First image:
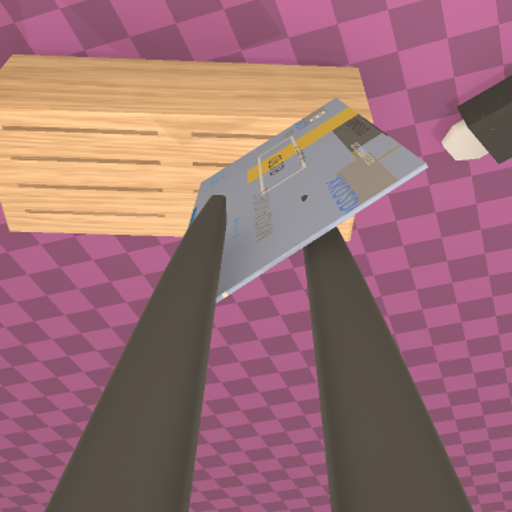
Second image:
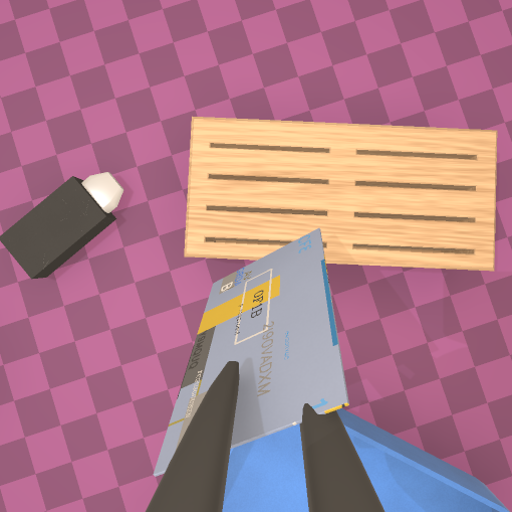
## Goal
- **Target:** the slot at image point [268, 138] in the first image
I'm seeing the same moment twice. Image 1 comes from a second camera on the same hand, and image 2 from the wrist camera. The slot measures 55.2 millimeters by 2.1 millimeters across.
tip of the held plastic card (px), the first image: (269, 140)
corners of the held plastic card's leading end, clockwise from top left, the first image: (204, 180), (332, 99), (334, 101), (205, 182)
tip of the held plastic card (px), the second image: (264, 257)
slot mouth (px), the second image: (265, 242)
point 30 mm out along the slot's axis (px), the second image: (264, 239)
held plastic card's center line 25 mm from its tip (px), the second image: (260, 290)
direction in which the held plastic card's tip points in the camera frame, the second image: [0.04, -0.46, 0.89]
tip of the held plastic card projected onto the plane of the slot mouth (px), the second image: (264, 257)
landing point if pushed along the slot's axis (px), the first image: (269, 123)
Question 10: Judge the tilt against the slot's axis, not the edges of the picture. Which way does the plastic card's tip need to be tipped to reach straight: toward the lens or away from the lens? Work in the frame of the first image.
Toward the lens, by 30°.
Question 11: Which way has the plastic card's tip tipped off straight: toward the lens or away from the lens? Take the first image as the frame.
Away from the lens, by 30°.
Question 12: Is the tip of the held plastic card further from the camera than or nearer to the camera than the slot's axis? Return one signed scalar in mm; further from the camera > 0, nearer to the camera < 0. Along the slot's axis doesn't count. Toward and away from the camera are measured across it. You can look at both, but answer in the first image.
-6.8
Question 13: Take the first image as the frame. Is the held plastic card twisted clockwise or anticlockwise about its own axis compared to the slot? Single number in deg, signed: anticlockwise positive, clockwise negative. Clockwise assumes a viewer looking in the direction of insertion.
34
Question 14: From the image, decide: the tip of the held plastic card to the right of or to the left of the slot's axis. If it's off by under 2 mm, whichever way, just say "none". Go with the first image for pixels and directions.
none
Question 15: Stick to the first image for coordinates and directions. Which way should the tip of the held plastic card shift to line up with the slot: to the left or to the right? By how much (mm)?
0.4 mm left
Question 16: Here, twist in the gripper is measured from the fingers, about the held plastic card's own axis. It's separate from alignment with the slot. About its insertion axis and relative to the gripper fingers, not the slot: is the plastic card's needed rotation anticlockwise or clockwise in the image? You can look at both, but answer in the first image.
clockwise
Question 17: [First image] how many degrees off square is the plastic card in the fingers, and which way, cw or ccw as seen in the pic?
32° ccw
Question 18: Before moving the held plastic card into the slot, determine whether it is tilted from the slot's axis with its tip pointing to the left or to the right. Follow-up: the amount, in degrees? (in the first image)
3° left
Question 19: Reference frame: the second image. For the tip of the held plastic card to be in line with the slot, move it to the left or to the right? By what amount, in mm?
0.4 mm right
